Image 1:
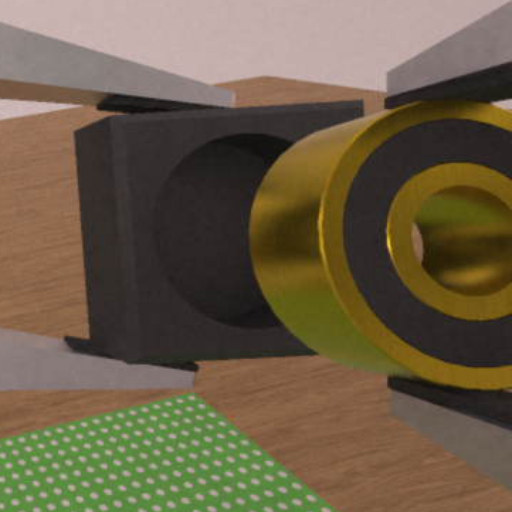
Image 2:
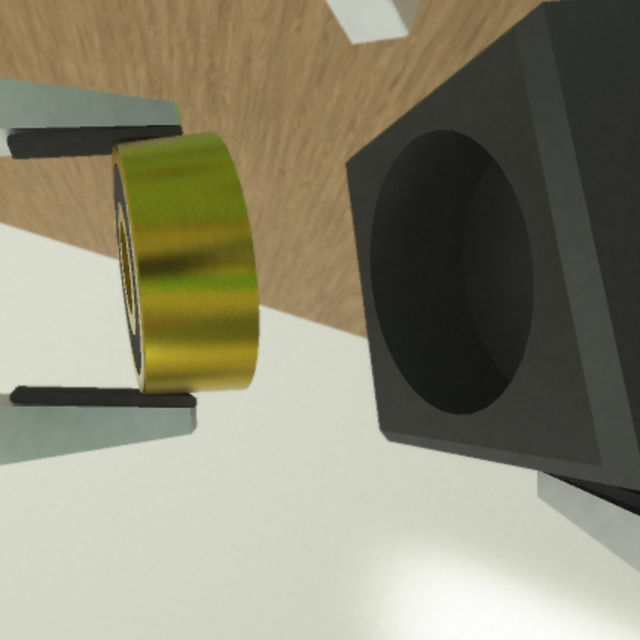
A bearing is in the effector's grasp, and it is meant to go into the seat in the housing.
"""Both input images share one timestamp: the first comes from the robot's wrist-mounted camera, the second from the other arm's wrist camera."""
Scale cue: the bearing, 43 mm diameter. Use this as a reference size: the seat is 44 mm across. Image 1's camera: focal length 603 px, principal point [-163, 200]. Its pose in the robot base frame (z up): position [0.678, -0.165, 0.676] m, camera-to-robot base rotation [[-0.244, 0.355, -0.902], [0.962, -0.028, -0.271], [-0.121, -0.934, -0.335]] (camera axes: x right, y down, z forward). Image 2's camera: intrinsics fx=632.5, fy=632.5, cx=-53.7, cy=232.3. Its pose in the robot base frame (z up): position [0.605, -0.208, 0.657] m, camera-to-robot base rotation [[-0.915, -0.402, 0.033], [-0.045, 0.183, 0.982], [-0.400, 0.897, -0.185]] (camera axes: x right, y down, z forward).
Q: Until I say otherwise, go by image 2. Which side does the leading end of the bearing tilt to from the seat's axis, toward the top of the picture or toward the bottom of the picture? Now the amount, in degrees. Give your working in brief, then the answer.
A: Leading end at [221, 259]
10 mm back along its center line: [159, 264]
If it were straight, that would be at [159, 260]
The difference has a component of 4.5 px toward the bottom of the picture
At about 5.82 px/mm, that's 4.5 / 5.82 = 0.8 mm
Its rear end leans asin(0.8 / 10) = 5° that way, so its leading end points toward the top of the picture
Answer: up, 5 deg
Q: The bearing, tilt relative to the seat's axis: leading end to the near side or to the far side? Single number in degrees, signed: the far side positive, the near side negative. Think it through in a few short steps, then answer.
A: Leading end at [221, 259]
10 mm back along its center line: [159, 264]
If it were straight, that would be at [159, 260]
The difference has a component of 0.1 px to the far side
At about 0.78 px/mm, that's 0.1 / 0.78 = 0.1 mm
Its rear end leans asin(0.1 / 10) = 1° that way, so its leading end points to the near side
Answer: -1
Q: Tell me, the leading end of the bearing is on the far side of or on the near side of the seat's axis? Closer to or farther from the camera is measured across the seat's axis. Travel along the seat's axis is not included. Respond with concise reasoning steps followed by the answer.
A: Image 2: leading end at [221, 259], seat at [434, 270]
Image 1: leading end at [374, 245], seat at [252, 230]
Let g be the gap along the axis, d the offset away from image 2's camera, and s the offset downward in image 2
s ≈ -2.3 mm
In image 2 it looks 28.4 mm out along the axis: 0.9 g + 0.44 d = 28.4
In image 1 it looks 17.3 mm out along the axis: 0.54 g + 0.84 d + 0.09 s = 17.3
Solving: g = 31.2 mm, d = 0.8 mm
Answer: far side
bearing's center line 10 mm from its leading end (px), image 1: [431, 242]
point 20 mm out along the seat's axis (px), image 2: [296, 271]
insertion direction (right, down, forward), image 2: [0.98, -0.03, -0.19]
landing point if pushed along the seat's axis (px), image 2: [430, 255]
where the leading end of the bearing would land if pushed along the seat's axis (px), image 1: [255, 240]
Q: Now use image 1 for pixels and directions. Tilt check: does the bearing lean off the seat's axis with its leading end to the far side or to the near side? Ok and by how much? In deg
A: near side, 1 deg
